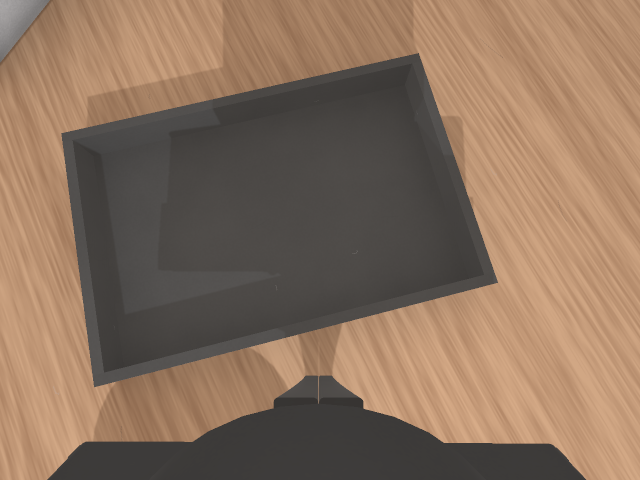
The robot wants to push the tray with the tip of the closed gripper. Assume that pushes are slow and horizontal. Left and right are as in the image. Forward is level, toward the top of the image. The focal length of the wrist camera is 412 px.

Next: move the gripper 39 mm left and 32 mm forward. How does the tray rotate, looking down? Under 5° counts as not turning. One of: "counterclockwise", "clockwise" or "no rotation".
clockwise
